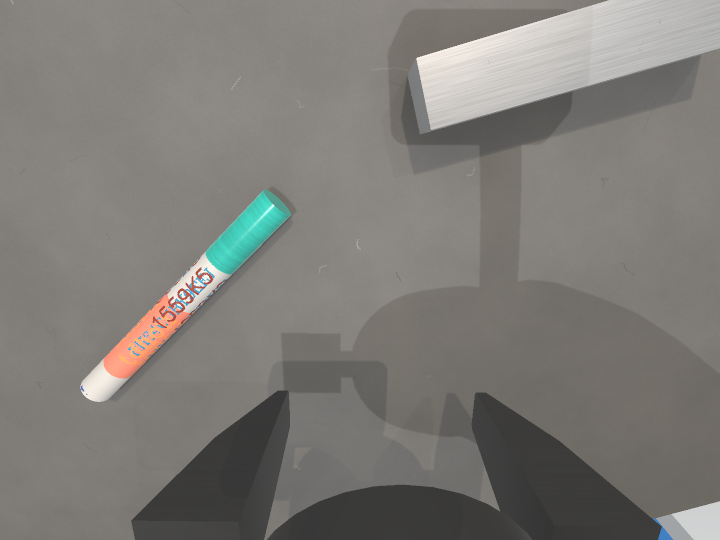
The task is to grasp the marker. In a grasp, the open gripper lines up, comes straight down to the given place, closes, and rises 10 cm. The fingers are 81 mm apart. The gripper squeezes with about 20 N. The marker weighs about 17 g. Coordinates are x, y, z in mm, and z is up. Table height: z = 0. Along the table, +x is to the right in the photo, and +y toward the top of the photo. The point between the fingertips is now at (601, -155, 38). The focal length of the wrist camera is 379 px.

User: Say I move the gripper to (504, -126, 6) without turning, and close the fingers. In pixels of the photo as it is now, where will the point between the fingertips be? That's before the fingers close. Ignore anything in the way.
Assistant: (187, 317)

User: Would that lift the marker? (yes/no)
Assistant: yes

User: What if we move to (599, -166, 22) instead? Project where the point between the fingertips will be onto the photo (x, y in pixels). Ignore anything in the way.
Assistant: (375, 407)

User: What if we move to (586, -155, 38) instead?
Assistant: (349, 408)

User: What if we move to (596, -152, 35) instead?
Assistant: (371, 399)

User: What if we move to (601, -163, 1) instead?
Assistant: (377, 377)

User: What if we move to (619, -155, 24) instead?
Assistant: (418, 389)

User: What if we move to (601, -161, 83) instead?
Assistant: (387, 510)

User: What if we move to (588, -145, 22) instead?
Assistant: (352, 369)

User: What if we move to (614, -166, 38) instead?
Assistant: (410, 430)
